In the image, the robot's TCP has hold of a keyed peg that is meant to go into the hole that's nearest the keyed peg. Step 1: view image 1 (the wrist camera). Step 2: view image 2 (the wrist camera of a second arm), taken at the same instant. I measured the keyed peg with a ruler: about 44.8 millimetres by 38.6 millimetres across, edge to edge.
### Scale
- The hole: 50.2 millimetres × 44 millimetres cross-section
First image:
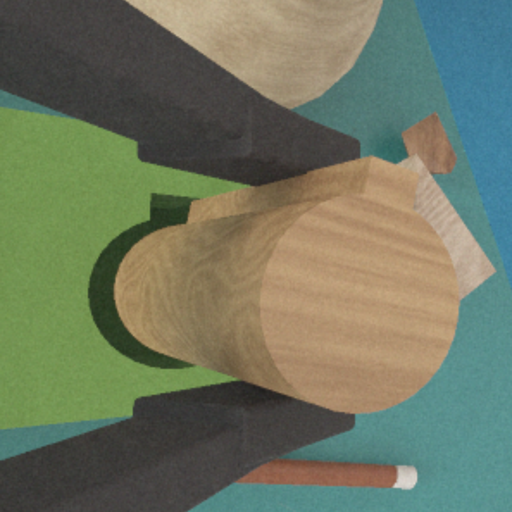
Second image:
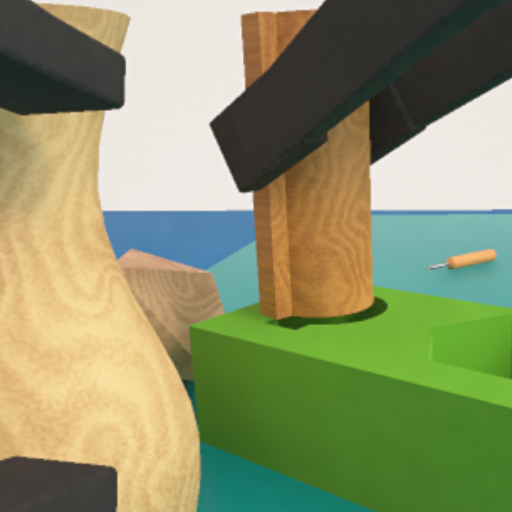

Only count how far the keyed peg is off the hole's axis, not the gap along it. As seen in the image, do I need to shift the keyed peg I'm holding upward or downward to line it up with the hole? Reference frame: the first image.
downward

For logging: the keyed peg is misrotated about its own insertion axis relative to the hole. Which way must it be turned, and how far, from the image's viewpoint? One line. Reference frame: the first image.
counterclockwise 9.9 degrees

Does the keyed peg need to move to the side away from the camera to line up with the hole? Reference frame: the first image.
No
